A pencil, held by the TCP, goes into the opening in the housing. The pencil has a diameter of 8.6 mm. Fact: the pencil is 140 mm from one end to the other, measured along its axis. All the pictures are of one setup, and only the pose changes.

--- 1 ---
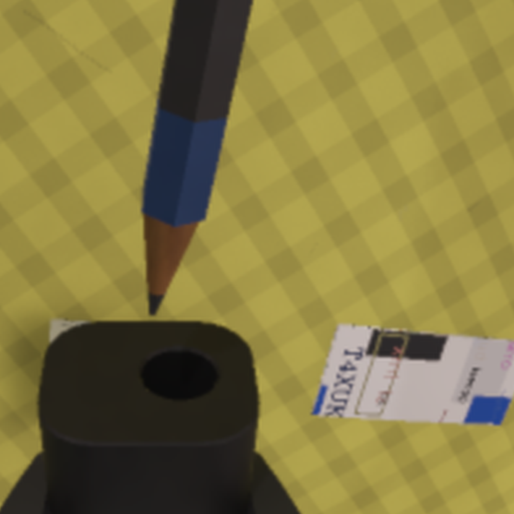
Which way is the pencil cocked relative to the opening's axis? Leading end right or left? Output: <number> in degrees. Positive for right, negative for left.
-8

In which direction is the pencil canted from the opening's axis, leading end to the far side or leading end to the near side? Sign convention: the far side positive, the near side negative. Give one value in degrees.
4
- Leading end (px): (152, 313)
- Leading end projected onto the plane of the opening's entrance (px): (152, 390)

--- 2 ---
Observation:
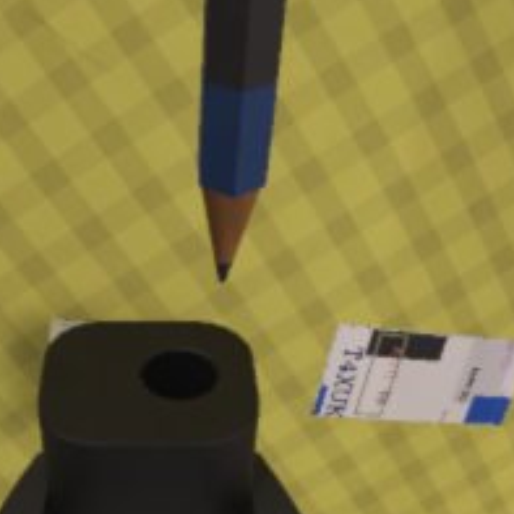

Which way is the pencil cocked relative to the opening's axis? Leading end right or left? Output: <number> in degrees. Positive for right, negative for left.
-1

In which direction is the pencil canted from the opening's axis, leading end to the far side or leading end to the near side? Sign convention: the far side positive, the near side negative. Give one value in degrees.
11
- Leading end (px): (222, 280)
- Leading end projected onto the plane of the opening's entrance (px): (214, 391)

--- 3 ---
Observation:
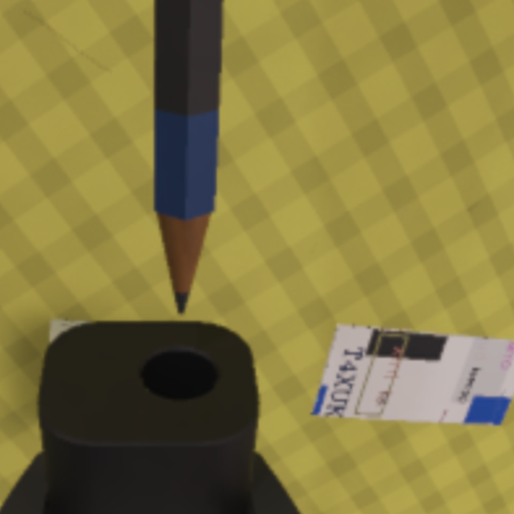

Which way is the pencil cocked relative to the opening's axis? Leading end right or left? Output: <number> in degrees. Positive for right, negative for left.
0

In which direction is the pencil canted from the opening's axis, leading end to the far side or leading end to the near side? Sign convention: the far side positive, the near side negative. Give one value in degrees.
0
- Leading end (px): (181, 313)
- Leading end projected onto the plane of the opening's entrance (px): (179, 372)

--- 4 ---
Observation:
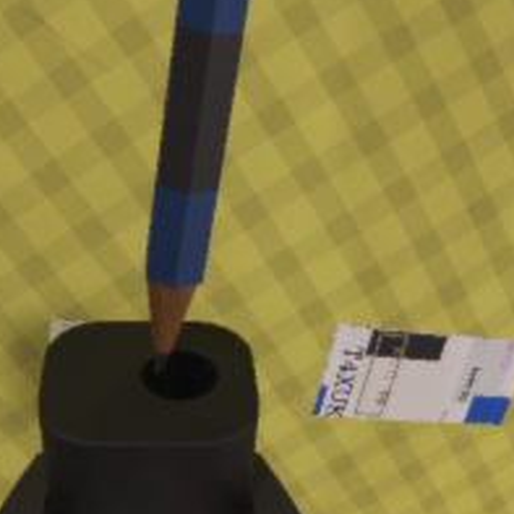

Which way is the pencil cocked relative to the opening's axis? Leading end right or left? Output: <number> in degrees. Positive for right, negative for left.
-6

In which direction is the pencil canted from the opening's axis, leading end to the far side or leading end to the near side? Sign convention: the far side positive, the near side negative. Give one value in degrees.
-1
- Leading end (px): (158, 371)
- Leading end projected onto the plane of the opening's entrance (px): (158, 376)

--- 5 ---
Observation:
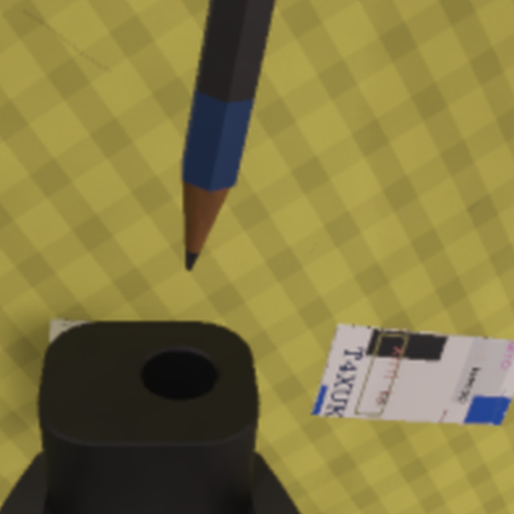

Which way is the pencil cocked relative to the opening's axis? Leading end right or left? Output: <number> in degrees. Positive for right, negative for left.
-8

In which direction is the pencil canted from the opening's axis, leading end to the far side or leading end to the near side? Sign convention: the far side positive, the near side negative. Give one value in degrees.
5
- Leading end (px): (188, 270)
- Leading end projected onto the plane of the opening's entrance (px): (187, 315)

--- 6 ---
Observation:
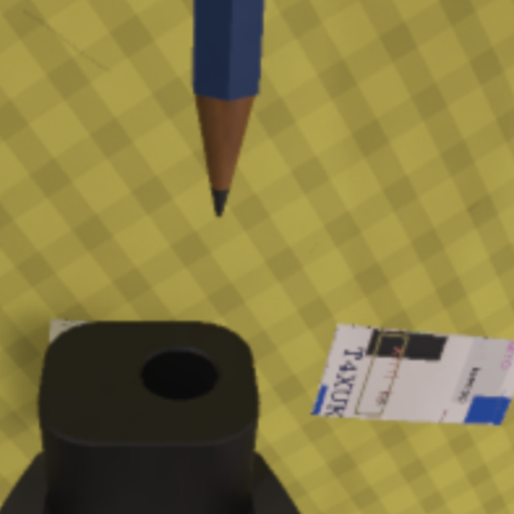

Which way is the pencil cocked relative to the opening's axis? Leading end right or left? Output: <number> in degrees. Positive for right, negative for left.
0

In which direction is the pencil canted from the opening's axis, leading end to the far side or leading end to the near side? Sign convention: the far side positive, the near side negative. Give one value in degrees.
0
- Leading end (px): (218, 215)
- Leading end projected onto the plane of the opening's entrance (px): (209, 375)

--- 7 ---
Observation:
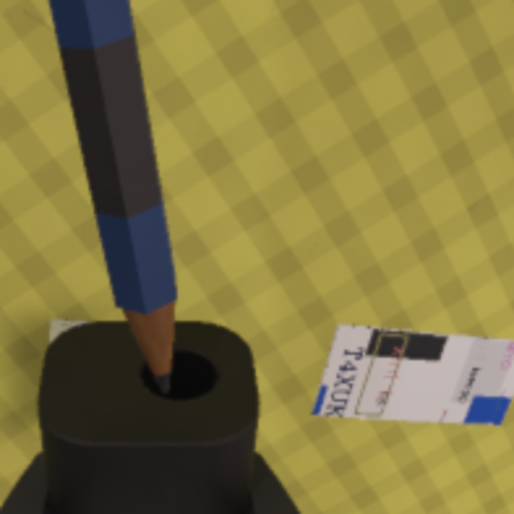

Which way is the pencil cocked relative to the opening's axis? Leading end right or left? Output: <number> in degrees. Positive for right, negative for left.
8

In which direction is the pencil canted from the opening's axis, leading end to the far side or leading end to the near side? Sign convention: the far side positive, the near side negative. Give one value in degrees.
3
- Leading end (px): (165, 391)
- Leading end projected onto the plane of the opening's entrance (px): (165, 407)

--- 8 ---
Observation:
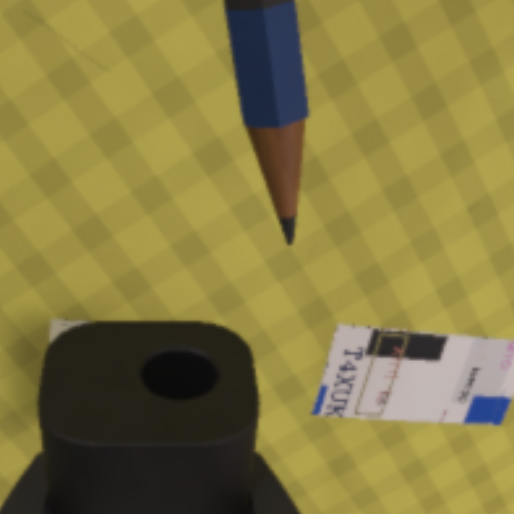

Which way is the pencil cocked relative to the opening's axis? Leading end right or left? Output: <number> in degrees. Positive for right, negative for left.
11

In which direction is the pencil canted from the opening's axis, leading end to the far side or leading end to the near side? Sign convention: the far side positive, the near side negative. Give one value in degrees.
-2
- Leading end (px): (290, 243)
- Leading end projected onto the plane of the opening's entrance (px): (273, 389)
